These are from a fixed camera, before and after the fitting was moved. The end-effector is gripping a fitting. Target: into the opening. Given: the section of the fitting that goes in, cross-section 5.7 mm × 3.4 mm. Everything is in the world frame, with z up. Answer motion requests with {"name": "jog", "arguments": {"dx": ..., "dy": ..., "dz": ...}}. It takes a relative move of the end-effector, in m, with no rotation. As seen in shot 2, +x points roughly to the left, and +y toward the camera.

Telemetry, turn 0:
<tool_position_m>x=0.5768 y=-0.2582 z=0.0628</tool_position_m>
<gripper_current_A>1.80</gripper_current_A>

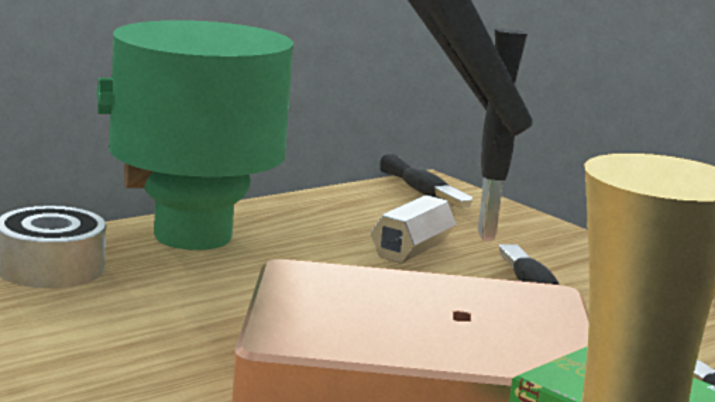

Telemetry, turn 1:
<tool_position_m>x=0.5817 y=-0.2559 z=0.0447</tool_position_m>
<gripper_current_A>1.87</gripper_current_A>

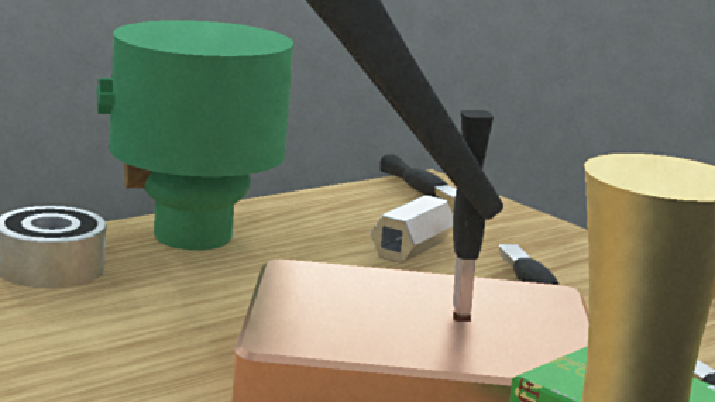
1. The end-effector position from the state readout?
x=0.5817 y=-0.2559 z=0.0447
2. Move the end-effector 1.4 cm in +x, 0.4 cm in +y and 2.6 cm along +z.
{"name": "jog", "arguments": {"dx": 0.0140, "dy": 0.0040, "dz": 0.0260}}
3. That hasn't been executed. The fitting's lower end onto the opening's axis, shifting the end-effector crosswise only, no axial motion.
{"name": "jog", "arguments": {"dx": -0.0002, "dy": 0.0000, "dz": 0.0000}}
